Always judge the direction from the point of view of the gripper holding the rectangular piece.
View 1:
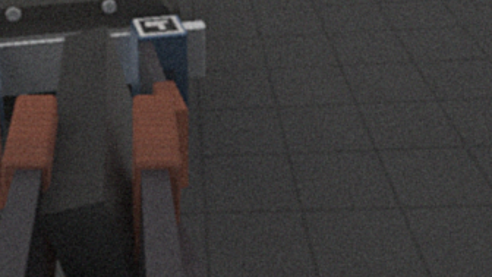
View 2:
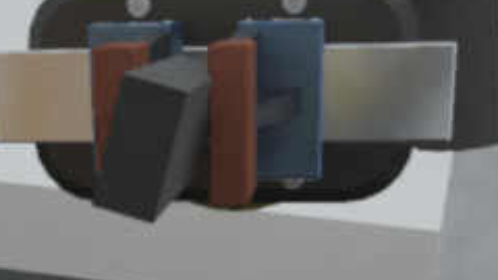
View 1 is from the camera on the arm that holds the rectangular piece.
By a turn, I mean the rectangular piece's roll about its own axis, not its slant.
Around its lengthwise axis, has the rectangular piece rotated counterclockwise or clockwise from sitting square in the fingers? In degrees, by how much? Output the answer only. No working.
16° counterclockwise
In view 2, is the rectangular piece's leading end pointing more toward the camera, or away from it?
Toward
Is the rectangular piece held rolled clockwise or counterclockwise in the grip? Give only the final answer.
Counterclockwise
